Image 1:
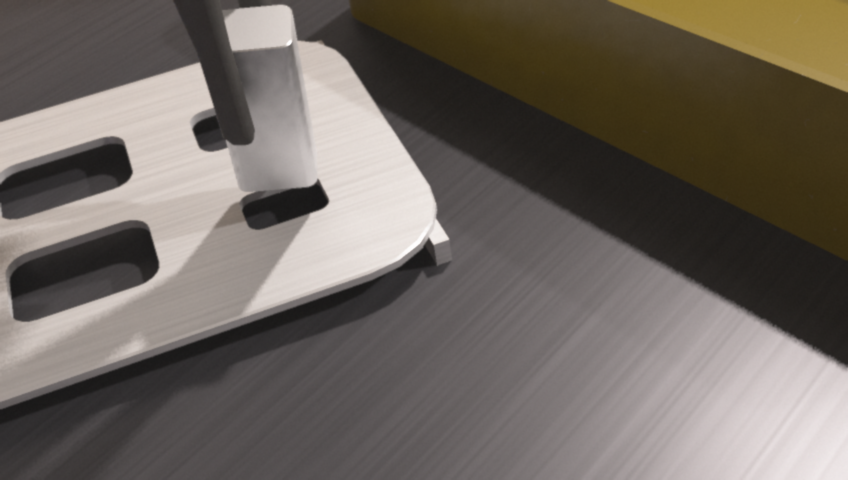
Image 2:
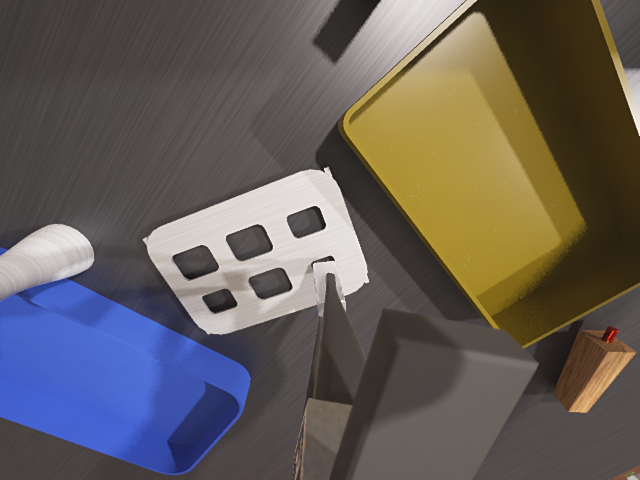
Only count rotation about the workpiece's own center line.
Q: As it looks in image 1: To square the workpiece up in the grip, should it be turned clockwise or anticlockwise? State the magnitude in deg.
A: clockwise, 16°
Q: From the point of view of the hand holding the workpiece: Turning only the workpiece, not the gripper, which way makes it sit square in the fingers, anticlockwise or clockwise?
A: clockwise
